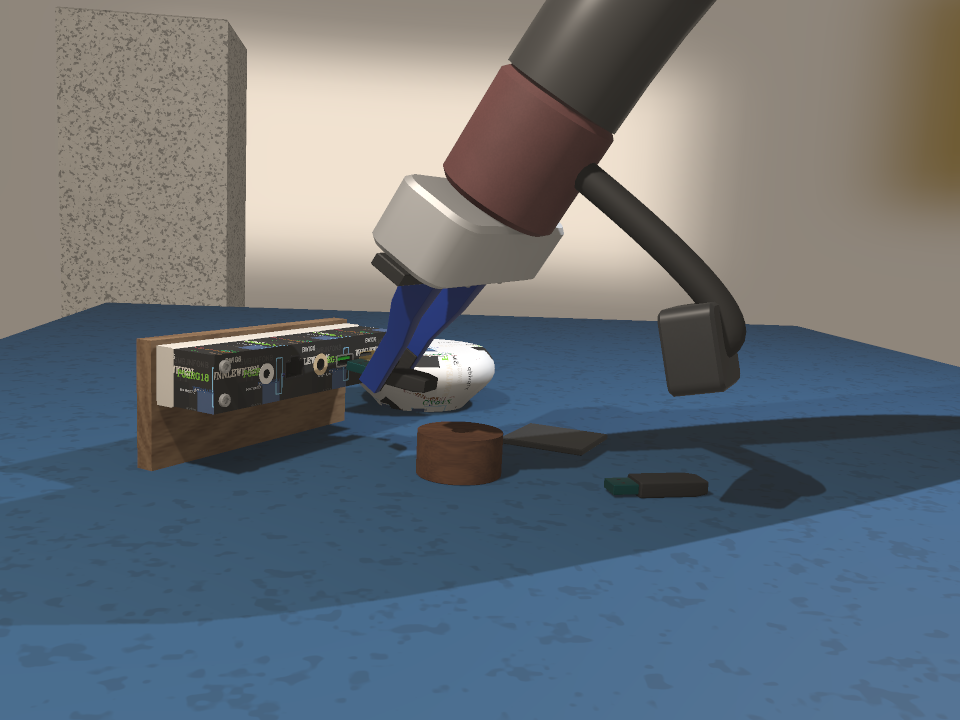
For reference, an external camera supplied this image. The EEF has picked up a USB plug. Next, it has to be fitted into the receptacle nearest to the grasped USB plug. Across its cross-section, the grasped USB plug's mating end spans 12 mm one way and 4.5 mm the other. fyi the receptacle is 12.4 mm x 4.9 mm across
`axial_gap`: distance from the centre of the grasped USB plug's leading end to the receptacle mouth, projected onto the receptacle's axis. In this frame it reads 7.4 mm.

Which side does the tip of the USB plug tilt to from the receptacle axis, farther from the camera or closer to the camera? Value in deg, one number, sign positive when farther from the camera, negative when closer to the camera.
-5
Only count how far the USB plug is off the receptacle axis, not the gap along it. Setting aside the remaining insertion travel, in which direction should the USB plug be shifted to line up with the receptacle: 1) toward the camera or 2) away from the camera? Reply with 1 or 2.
2
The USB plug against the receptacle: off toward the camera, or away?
toward the camera
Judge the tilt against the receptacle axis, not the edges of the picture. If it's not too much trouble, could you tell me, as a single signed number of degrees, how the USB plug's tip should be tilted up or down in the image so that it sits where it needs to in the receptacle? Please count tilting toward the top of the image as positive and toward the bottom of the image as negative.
-6°
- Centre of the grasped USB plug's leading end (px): [353, 364]
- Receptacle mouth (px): [344, 360]
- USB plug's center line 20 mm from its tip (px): [386, 373]
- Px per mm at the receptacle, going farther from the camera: 1.2
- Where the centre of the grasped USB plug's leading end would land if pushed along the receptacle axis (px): [341, 362]
